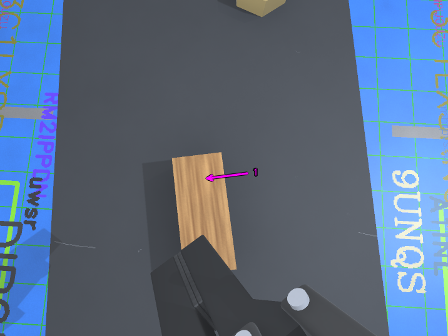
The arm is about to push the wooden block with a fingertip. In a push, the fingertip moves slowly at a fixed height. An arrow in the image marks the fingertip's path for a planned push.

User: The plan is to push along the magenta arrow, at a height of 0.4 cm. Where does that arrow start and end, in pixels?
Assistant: From (247, 173) to (207, 178)

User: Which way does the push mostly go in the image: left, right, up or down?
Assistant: left

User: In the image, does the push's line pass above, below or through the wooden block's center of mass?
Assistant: Above it

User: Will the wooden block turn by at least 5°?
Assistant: Yes
